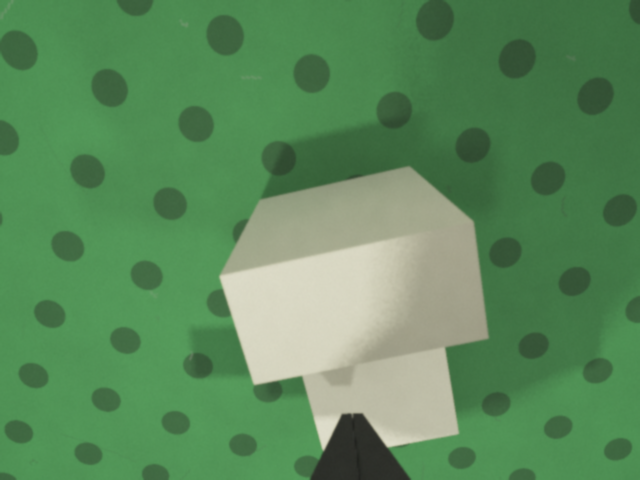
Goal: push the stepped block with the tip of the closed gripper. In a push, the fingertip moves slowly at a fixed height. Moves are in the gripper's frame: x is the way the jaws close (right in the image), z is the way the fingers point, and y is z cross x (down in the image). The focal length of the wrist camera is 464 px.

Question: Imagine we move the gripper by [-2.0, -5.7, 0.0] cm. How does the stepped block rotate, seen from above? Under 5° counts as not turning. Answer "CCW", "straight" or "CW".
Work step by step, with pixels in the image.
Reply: The push goes from [352, 425] to [282, 264].
In the image, it goes mostly up.
The center of mass is at [356, 291].
The push's line passes left of the center of mass.
Pushing up, left of the center of mass, turns it clockwise.
Answer: CW
